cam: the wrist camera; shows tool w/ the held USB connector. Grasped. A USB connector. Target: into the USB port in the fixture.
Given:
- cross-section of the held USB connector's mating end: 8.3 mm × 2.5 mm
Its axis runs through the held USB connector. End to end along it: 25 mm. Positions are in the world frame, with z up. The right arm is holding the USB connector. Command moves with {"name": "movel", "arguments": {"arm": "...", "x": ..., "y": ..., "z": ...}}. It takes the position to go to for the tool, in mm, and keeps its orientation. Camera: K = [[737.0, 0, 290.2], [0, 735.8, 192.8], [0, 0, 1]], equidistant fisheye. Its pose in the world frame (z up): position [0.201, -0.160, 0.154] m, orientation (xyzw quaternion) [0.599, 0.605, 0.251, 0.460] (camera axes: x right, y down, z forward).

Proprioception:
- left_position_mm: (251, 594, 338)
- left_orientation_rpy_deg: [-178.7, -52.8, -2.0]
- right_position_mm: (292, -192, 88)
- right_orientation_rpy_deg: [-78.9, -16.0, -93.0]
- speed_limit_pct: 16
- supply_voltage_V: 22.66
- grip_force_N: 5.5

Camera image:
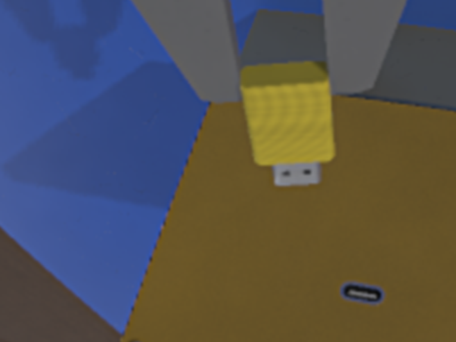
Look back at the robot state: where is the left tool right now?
(251, 594, 338)

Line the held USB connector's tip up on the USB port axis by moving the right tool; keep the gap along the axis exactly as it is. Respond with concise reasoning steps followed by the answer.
Now at (292, -192, 88)
Move by (0, 9, 0)
x: 292 + 0 = 292
y: -192 + 9 = -183
z: 88 + 0 = 88
Answer: {"name": "movel", "arguments": {"arm": "right", "x": 292, "y": -183, "z": 88}}

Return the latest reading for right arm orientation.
[-78.9, -16.0, -93.0]

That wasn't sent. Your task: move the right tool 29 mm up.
{"name": "movel", "arguments": {"arm": "right", "x": 292, "y": -192, "z": 117}}
